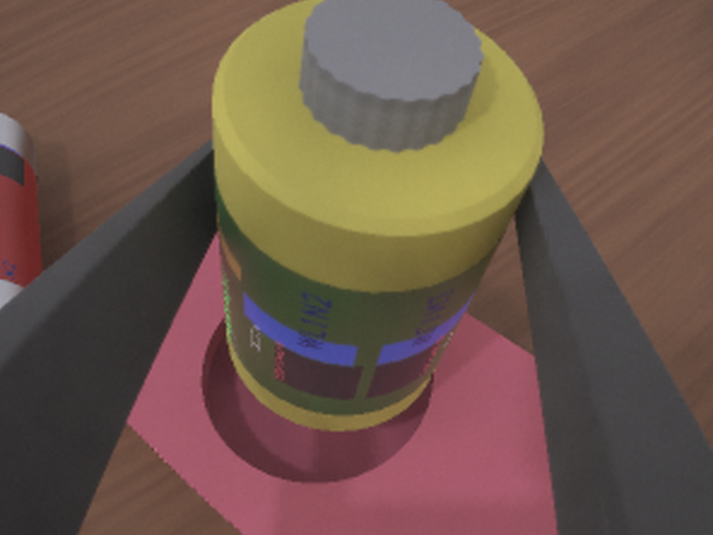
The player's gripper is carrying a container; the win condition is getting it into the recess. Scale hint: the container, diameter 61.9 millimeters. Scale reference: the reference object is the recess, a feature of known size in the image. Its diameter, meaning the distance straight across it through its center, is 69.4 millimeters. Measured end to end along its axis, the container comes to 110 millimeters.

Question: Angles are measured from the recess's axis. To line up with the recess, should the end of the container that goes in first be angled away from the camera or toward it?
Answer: toward
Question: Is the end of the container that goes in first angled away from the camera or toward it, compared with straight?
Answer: away
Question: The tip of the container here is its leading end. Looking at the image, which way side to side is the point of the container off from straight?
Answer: Left
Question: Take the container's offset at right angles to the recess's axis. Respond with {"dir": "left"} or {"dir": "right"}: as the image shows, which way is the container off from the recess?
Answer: {"dir": "right"}
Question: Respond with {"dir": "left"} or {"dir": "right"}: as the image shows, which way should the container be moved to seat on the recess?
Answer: {"dir": "left"}
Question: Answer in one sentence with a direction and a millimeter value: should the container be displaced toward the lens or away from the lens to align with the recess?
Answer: It should be displaced 7.4 mm toward the lens.
